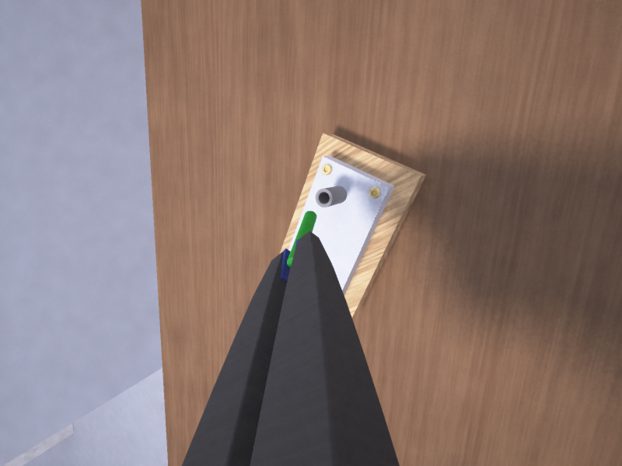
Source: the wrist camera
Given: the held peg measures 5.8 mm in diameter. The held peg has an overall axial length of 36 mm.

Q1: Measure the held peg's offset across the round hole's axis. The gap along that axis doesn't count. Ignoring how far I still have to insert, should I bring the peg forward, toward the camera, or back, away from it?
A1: I should bring it back.
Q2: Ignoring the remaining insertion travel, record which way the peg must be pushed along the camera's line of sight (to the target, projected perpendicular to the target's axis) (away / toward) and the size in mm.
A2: Away, 1.1 mm
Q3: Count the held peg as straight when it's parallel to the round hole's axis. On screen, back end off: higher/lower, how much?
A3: Lower, 25°
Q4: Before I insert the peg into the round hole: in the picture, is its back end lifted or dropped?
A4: Dropped
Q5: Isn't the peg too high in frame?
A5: No
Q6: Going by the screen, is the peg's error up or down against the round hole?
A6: The error is down on the screen.
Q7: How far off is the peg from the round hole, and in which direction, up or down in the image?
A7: 6.6 mm down
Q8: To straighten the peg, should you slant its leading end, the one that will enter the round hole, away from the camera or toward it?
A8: toward
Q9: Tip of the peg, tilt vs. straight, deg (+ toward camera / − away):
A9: -10°
